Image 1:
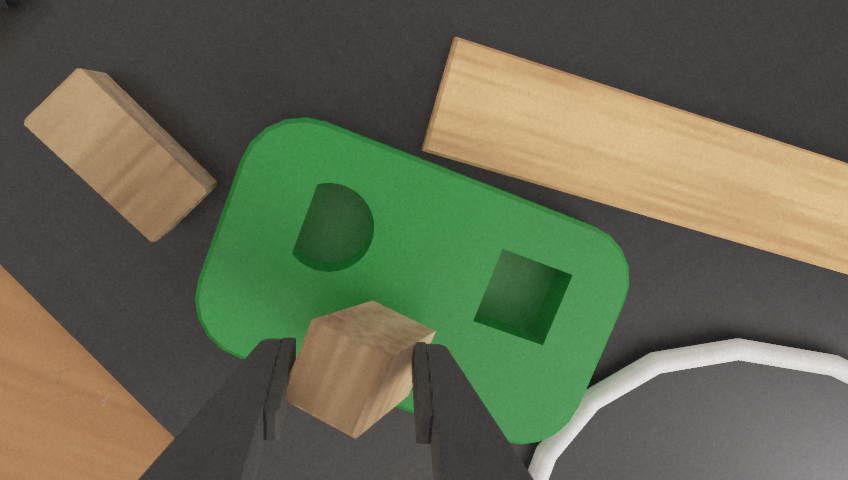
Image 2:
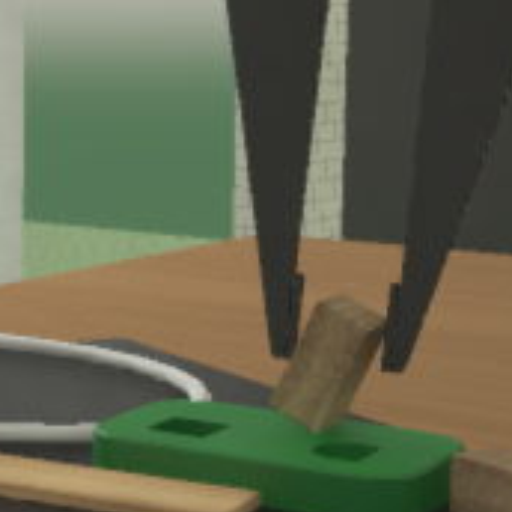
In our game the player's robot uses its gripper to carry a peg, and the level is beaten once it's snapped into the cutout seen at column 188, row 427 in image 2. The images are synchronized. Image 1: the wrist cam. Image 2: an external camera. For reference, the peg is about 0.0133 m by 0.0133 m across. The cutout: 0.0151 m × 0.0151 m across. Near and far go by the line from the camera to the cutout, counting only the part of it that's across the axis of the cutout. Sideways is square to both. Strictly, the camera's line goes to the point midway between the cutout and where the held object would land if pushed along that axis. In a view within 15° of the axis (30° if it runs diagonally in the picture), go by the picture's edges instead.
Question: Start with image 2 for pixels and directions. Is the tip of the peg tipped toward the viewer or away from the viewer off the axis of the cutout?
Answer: away

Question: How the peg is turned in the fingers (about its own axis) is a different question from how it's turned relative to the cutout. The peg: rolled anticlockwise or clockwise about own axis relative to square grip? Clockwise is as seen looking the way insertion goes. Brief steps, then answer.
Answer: Across its tip, its midline runs from (282, 401) to (325, 428)
Square in the fingers, that would run from (279, 403) to (328, 426)
So it's rolled about 21° clockwise
=> clockwise

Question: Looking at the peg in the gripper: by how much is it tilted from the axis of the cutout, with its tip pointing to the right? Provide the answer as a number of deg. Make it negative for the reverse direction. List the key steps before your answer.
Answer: Tip at (304, 414)
20 mm back along its center line: (339, 342)
If it were straight, that would be at (306, 331)
The difference has a component of 33.0 px to the right
At about 4.46 px/mm, that's 33.0 / 4.46 = 7.4 mm
Its tail end leans asin(7.4 / 20) = 22° that way, so its tip points to the left
=> -22

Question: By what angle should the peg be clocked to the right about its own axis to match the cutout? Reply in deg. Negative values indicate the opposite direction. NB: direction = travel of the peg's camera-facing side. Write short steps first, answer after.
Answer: Across its tip, its midline runs from (282, 401) to (325, 428)
Matched to the cutout, that would run from (282, 401) to (326, 428)
So it's rolled about 1° to the left
=> 1

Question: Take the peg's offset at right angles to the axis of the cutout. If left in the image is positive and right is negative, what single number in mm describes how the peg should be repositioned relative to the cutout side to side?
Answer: +26.4 mm

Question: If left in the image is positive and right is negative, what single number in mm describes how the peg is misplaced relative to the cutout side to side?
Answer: -26.4 mm

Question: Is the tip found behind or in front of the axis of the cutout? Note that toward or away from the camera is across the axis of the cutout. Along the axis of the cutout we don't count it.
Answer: behind

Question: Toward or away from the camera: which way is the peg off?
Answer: Away from the camera
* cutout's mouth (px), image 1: (523, 297)
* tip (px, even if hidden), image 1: (391, 347)
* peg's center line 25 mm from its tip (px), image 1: (341, 374)
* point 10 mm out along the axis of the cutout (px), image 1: (538, 312)
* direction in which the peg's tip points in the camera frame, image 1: [0.26, -0.02, 0.97]
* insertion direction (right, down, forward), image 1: [-0.13, -0.18, 0.98]
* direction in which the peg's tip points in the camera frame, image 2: [-0.31, 0.87, 0.38]
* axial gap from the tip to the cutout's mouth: 2.7 mm
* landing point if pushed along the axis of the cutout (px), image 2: (303, 426)
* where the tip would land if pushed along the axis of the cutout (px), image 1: (390, 342)

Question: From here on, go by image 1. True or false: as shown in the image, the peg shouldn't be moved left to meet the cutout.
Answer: True

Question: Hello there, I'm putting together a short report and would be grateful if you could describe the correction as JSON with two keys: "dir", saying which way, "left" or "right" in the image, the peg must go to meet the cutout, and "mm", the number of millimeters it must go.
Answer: {"dir": "right", "mm": 26.3}
